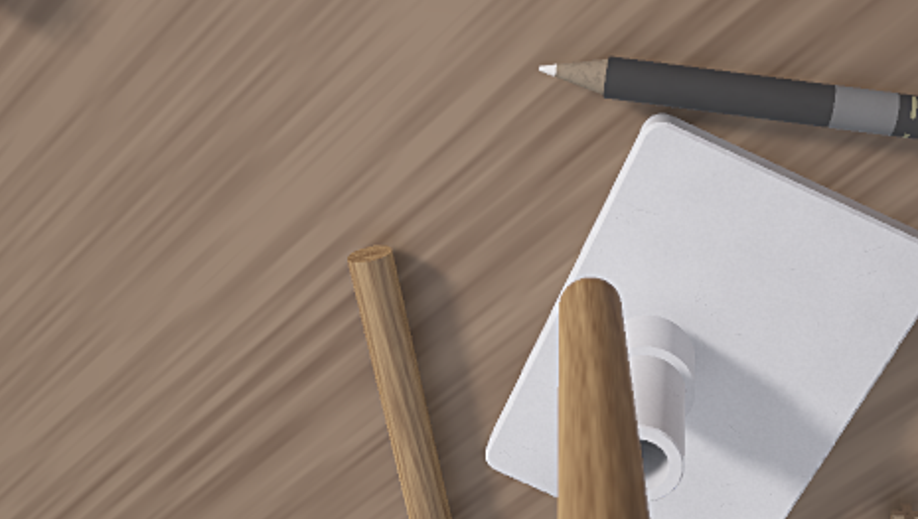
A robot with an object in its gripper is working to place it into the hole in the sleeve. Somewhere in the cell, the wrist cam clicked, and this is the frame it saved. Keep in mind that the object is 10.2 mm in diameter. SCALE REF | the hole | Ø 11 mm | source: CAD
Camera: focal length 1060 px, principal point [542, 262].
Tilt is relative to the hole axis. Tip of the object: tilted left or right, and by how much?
Left by 6°
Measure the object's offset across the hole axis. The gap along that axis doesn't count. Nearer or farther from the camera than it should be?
nearer
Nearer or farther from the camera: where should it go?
farther
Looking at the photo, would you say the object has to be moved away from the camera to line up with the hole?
Yes
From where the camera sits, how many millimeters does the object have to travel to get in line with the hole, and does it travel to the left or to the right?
12.1 mm, to the right
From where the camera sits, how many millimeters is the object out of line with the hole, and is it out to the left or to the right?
12.1 mm, to the left
